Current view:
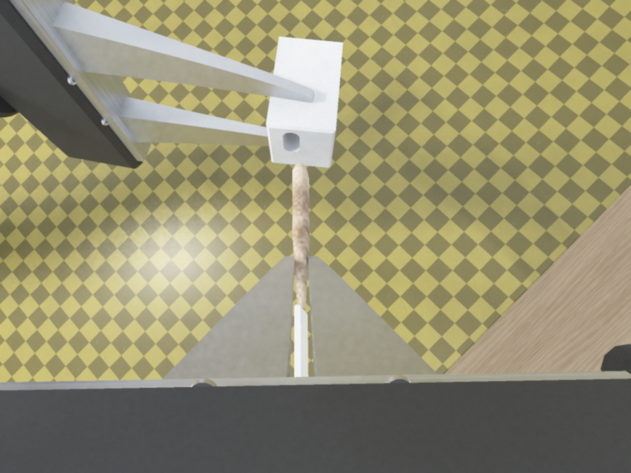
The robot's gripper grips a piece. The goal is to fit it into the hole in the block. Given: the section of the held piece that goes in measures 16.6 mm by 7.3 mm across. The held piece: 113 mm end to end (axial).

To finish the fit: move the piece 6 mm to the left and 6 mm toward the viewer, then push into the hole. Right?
Not yet. Swing the piece's rear end 6° to the left, pivoting on its leading end. Roll it 6° clockwise, as seen from its rear end. Then make that move, and guide it straight in.
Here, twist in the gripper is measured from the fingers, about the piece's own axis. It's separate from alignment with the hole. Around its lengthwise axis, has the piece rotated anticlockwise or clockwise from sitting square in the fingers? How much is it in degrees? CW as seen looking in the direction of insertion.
anticlockwise, 6°
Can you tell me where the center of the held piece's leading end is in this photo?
(300, 167)
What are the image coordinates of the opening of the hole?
(291, 142)
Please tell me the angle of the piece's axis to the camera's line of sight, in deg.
61°
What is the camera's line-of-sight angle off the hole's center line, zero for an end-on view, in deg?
58°
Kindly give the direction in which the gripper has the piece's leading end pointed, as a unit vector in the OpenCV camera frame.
[-0.02, -0.95, 0.32]
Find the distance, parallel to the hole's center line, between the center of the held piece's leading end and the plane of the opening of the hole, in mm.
10 mm
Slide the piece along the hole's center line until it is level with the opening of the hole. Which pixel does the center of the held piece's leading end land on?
(302, 150)
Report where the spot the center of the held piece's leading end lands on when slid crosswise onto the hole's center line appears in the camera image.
(289, 160)
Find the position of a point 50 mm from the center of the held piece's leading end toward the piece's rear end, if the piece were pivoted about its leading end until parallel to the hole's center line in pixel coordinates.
(290, 261)
